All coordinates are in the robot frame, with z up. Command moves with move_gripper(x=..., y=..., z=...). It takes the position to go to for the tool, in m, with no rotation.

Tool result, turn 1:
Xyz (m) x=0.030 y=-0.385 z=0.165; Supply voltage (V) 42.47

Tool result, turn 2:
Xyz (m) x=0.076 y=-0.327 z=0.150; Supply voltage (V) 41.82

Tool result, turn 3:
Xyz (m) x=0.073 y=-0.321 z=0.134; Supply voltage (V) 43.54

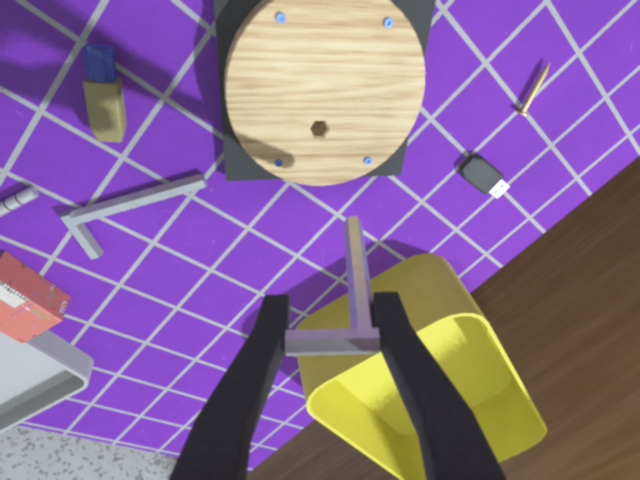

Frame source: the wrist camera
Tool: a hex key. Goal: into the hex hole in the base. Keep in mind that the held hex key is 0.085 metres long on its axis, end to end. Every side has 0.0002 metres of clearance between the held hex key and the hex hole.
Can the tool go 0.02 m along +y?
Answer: move_gripper(x=0.073, y=-0.301, z=0.134)
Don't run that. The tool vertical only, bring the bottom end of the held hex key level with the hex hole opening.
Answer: move_gripper(x=0.073, y=-0.321, z=0.092)
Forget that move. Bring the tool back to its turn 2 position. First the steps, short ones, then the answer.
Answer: Now at x=0.073 y=-0.321 z=0.134
Move by x=0.003 y=-0.006 z=0.016
x: 0.073 + 0.003 = 0.076
y: -0.321 - 0.006 = -0.327
z: 0.134 + 0.016 = 0.150
Final answer: move_gripper(x=0.076, y=-0.327, z=0.150)
